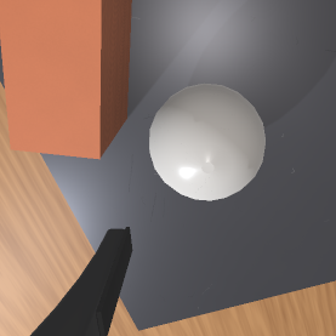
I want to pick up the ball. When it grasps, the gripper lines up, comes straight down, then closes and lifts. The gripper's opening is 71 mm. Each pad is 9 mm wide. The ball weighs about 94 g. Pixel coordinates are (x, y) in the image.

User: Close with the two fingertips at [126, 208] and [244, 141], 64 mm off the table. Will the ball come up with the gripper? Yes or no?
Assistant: No
